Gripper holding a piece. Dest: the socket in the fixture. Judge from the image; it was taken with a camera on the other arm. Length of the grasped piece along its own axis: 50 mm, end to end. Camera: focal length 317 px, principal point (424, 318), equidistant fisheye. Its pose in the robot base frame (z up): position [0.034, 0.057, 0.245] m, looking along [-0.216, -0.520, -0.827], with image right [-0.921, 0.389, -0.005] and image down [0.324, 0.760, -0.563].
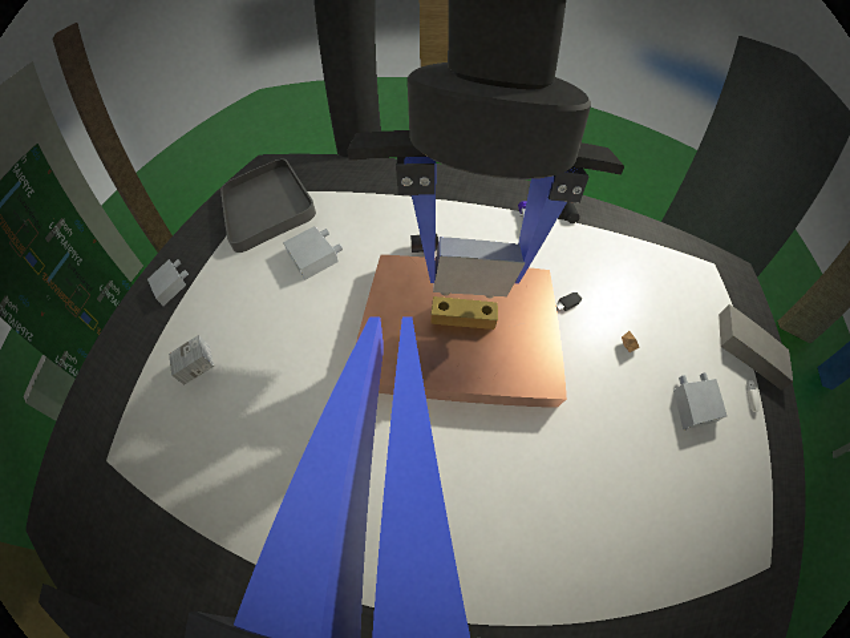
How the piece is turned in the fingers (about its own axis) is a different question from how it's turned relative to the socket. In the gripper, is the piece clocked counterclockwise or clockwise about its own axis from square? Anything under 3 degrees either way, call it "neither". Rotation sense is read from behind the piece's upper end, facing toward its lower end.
neither

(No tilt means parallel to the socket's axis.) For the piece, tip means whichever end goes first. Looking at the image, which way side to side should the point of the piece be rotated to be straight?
Right

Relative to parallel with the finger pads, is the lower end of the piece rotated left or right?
left

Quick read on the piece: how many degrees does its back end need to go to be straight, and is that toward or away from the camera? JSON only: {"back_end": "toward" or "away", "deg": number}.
{"back_end": "away", "deg": 5}

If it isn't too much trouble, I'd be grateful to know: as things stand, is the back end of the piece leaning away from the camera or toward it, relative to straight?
Toward

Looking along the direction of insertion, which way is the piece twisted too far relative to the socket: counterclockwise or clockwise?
counterclockwise

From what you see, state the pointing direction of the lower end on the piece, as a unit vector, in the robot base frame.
[0.04, -0.13, -0.99]

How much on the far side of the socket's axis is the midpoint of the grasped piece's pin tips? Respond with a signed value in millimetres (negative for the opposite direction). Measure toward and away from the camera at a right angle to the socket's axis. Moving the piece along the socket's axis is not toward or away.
+4.1

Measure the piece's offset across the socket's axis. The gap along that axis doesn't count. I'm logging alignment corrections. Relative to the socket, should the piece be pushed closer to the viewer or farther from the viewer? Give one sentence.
It should be pushed closer to the viewer.

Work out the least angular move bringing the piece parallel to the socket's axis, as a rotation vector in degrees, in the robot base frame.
[7, 2, 0]

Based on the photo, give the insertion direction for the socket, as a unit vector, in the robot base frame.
[0.00, 0.00, -1.00]
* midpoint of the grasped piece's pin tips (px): (467, 293)
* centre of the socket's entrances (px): (465, 308)
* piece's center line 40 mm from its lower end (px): (479, 259)
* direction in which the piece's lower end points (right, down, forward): [-0.08, 0.47, 0.88]
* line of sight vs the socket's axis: 37 degrees
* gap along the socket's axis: 13.1 mm
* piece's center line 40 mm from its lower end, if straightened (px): (473, 253)
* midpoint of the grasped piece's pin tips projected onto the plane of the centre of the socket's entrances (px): (465, 303)
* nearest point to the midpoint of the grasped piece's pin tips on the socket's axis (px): (466, 297)
